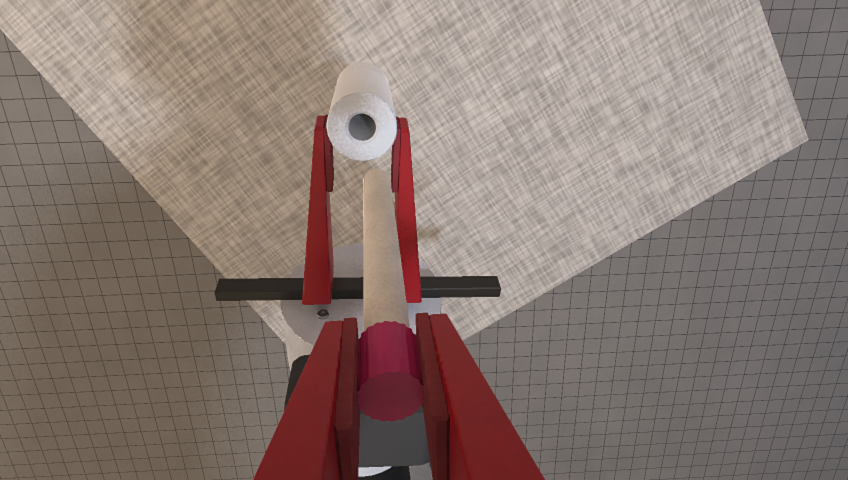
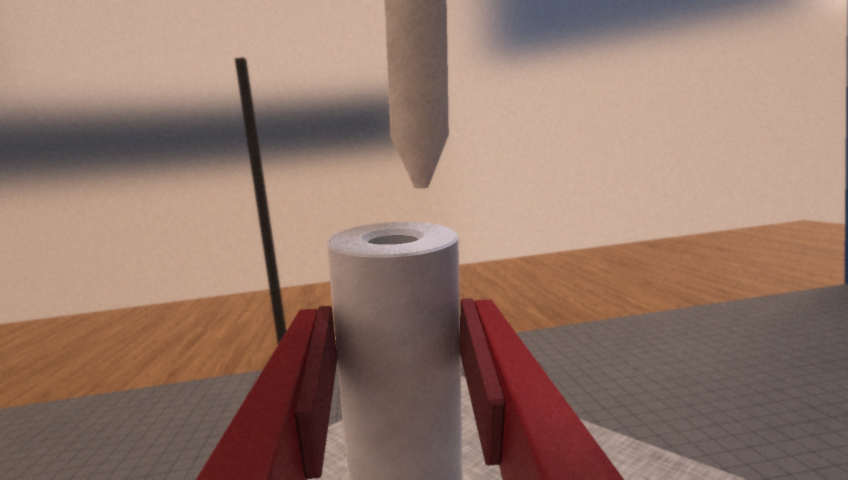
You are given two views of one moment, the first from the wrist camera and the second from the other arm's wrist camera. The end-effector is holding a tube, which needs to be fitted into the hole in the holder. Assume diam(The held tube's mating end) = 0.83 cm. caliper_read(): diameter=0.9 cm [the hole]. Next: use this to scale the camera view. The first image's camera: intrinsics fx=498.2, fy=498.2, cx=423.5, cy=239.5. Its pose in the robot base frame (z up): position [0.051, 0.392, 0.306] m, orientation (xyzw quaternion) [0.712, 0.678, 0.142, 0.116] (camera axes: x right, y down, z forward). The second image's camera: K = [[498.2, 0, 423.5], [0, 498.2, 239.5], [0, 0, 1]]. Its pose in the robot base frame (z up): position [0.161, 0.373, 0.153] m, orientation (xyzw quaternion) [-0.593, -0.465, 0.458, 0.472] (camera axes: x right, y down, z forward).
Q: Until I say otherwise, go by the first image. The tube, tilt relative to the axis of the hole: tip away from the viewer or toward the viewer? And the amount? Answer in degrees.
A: 0 degrees
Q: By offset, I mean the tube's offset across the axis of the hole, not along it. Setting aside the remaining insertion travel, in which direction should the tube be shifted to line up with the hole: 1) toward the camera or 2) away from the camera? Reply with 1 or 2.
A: 1
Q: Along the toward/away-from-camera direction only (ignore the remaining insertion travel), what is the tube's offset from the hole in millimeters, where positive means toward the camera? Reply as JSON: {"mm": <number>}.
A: {"mm": -11.5}
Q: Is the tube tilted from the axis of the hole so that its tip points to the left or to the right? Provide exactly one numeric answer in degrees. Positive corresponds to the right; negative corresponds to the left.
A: 0
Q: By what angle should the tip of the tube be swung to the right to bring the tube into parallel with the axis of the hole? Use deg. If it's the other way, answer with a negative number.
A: 0
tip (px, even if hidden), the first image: (376, 172)
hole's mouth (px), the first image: (362, 128)
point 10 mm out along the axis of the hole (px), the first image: (361, 137)
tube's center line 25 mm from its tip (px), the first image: (378, 205)
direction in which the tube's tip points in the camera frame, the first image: [-0.11, -0.47, 0.87]
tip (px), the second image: (421, 187)
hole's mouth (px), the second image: (392, 236)
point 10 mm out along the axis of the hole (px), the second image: (389, 178)
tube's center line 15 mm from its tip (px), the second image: (418, 80)
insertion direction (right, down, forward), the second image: [0.04, 0.97, 0.26]
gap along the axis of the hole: 10.1 mm
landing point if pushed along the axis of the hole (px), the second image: (423, 253)
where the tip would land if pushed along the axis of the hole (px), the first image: (375, 162)
